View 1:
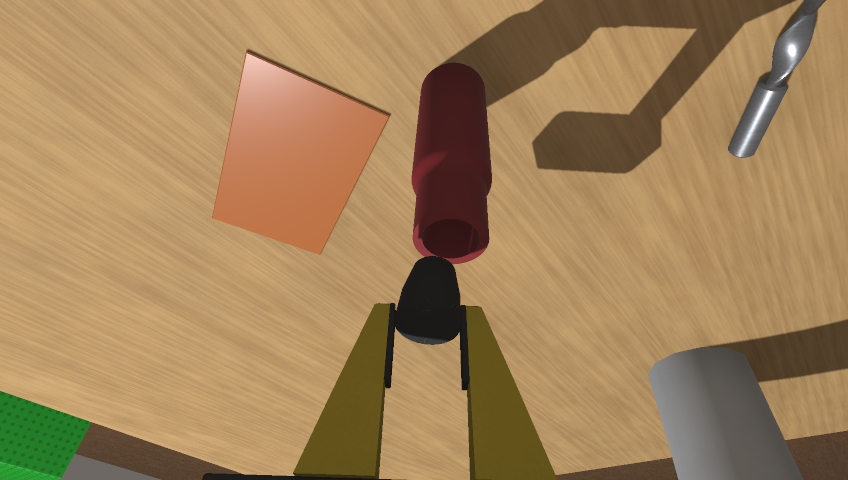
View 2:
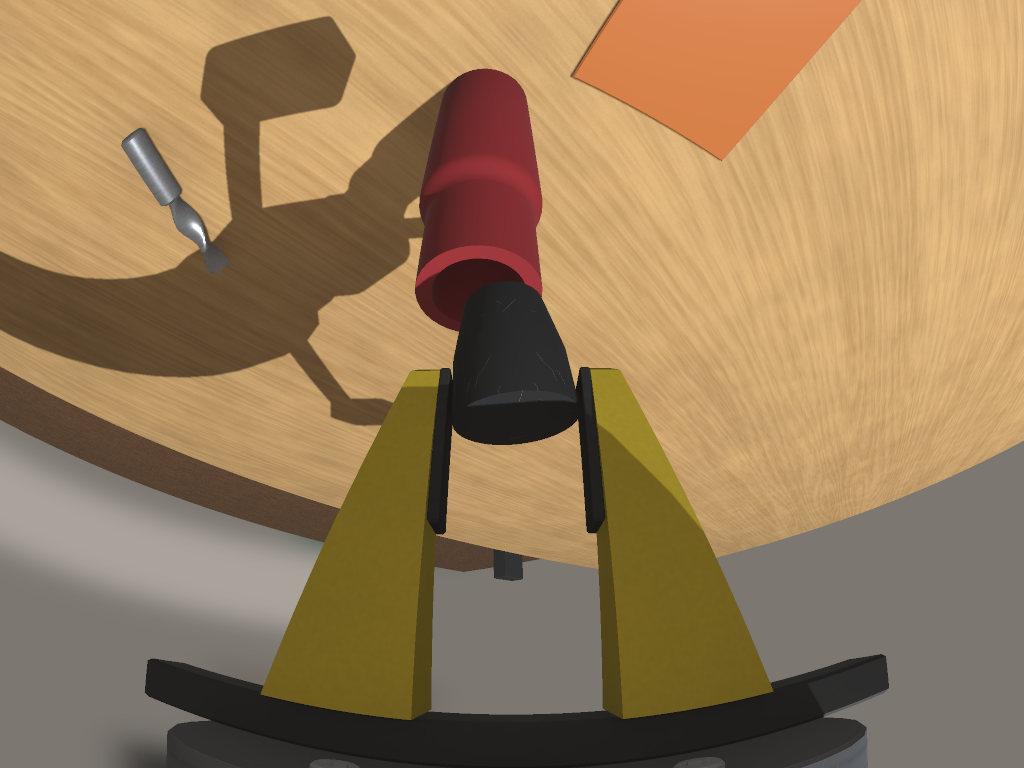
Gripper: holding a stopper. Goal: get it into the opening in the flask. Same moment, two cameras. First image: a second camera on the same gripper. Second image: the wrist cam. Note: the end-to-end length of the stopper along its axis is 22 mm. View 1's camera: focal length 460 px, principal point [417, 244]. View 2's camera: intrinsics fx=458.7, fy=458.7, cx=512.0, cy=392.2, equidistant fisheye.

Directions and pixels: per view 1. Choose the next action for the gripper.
Tilt the stopper's rear end 3.8° to the right and 4.1° away from the viewer, pivoting on its leading end. Shift the stopper 0.52 cm to the right and 0.58 cm toward the viewer. Then slide it straight in.
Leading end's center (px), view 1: [434, 271]
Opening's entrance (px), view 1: [450, 239]
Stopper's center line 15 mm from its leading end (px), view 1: [429, 305]
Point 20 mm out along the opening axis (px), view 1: [450, 286]
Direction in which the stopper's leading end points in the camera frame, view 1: [0.13, -0.68, 0.72]
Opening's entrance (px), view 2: [478, 294]
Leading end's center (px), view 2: [503, 307]
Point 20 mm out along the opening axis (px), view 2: [477, 375]
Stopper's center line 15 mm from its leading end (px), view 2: [512, 379]
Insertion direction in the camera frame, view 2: [-0.03, -0.85, 0.52]
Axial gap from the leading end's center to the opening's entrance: 0.93 cm
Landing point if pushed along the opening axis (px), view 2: [502, 272]
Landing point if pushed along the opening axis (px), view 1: [435, 250]

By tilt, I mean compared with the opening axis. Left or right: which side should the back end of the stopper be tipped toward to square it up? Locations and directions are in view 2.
Left

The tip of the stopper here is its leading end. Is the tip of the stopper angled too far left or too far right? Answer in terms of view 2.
Too far left
